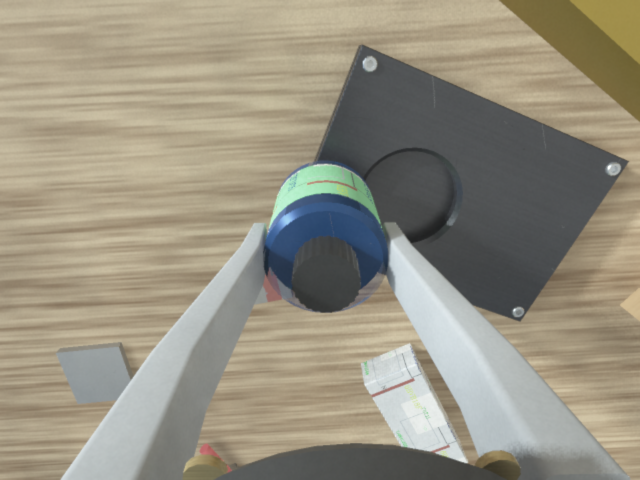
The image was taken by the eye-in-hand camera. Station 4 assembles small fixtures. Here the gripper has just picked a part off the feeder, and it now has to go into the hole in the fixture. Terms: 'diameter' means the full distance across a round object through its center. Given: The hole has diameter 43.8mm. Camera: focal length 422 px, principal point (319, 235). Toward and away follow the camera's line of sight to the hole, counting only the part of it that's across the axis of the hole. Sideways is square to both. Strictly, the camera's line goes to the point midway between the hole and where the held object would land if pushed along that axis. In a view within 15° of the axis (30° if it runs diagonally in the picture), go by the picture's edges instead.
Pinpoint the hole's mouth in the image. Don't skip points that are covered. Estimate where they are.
(409, 200)

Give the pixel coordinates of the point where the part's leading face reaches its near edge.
(307, 167)

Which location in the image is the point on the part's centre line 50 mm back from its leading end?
(325, 263)

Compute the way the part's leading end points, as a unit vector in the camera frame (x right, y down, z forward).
[0.00, -0.43, 0.90]

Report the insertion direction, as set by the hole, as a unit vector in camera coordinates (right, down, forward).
[-0.02, -0.39, 0.92]

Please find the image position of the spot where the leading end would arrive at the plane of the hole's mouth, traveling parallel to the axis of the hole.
(323, 198)

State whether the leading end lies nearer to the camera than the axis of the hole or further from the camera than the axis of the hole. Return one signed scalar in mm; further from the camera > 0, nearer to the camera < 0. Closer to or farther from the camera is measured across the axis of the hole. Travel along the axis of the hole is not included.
-15.9

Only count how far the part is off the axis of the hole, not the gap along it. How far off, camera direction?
15.9 mm too close to the camera.

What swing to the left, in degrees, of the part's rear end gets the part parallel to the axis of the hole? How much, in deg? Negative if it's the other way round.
-2

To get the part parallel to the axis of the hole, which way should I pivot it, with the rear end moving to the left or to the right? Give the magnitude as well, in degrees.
Right, 2 degrees

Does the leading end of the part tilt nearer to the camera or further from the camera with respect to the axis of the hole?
Nearer

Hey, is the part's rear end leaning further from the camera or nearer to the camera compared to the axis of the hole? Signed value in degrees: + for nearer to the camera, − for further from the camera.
-2
